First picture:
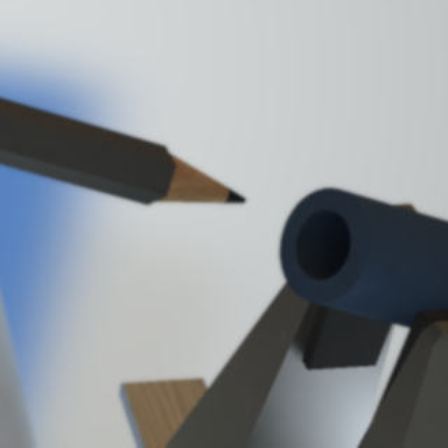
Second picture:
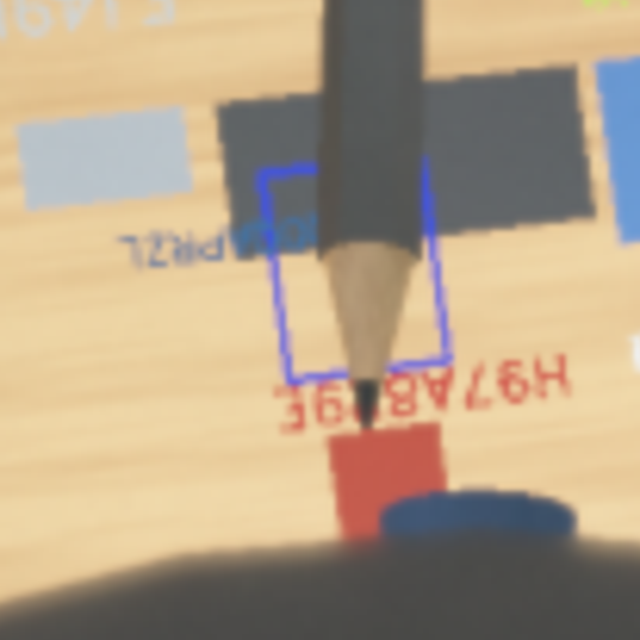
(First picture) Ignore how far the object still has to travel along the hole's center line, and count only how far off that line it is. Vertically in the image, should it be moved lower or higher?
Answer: Lower
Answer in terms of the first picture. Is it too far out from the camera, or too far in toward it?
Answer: Too far out from the camera, 8.7 mm.
